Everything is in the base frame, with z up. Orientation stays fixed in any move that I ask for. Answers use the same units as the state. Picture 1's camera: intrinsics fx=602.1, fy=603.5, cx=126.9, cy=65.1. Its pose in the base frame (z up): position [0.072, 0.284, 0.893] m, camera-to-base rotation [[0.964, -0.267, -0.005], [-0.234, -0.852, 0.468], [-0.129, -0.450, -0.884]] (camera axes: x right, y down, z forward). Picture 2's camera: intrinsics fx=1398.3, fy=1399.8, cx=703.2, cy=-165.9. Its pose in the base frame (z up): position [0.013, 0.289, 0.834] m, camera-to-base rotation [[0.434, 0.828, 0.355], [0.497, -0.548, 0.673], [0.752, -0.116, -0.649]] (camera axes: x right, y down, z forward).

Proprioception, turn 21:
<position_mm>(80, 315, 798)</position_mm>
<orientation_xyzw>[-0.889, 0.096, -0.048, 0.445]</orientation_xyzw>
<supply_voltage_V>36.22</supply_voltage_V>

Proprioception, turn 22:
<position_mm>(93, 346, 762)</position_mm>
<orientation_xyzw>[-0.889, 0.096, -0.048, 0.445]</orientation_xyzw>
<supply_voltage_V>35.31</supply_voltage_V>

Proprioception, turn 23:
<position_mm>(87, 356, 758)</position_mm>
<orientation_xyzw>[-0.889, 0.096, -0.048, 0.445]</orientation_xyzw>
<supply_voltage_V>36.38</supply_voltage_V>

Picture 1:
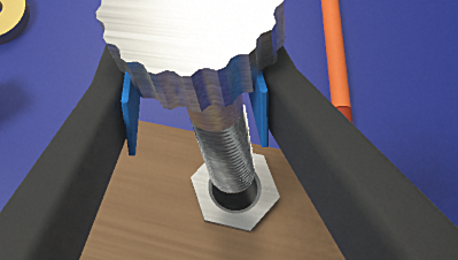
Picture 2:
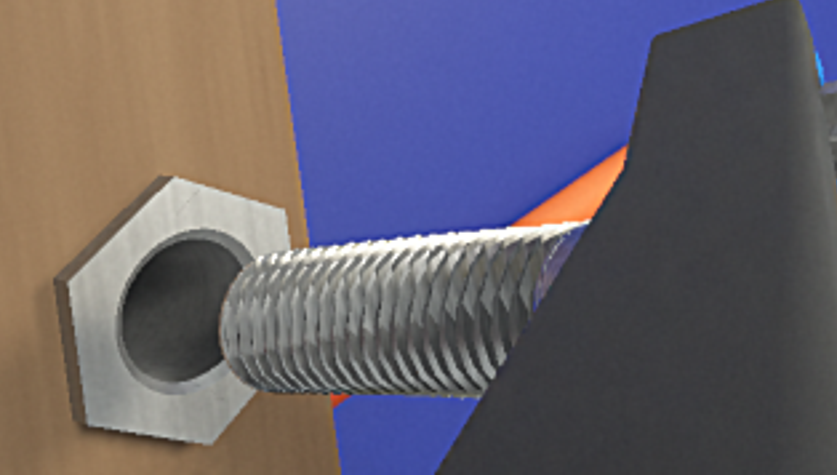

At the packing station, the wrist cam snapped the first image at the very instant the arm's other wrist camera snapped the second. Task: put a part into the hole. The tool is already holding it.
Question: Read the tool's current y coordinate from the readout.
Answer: 356
